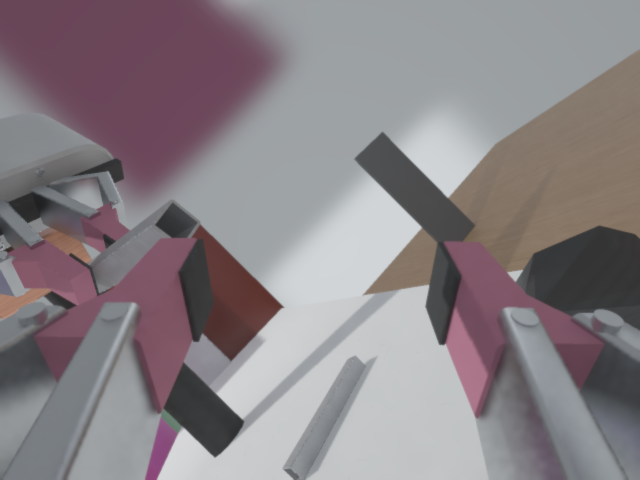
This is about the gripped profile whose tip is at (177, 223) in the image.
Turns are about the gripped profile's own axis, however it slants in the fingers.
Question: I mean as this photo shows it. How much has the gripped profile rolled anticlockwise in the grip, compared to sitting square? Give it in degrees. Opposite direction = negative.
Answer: 18
